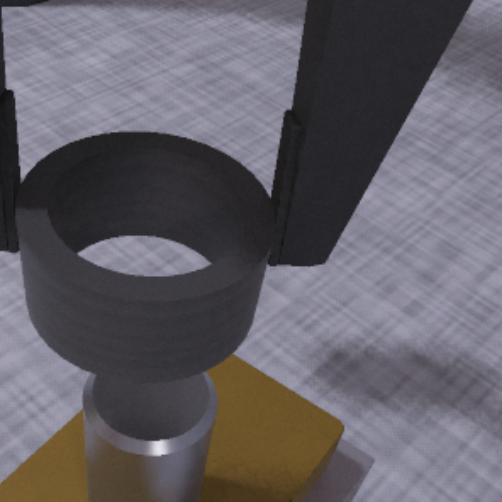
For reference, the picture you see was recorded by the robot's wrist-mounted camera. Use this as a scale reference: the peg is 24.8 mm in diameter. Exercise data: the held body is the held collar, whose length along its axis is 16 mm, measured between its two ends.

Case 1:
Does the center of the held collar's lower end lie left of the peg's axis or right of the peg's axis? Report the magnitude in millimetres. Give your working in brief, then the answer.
Bottom at (142, 293), peg at (151, 391)
Gap along the axis ≈ 27.6 mm
Pushed straight on, it lands at (137, 403)
Its miss has a component of 13.2 px left
Scale that way ≈ 5.58 px/mm
Offset = 13.2 / 5.58 = 2.4 mm
=> 2.4 mm left

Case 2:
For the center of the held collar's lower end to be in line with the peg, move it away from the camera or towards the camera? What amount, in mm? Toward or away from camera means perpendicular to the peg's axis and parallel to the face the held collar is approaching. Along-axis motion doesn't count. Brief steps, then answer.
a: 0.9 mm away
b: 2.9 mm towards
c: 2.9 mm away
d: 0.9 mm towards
Bottom at (142, 293), peg at (151, 391)
Gap along the axis ≈ 27.6 mm
Pushed straight on, it lands at (137, 403)
Its miss has a component of 13.0 px towards the camera
Scale that way ≈ 4.48 px/mm
Offset = 13.0 / 4.48 = 2.9 mm
=> c
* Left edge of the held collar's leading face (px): (27, 284)
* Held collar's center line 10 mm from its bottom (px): (145, 241)
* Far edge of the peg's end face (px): (153, 347)
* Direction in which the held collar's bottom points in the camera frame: [-0.10, 0.61, 0.79]
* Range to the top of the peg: 12.7 cm
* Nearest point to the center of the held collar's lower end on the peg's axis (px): (159, 281)
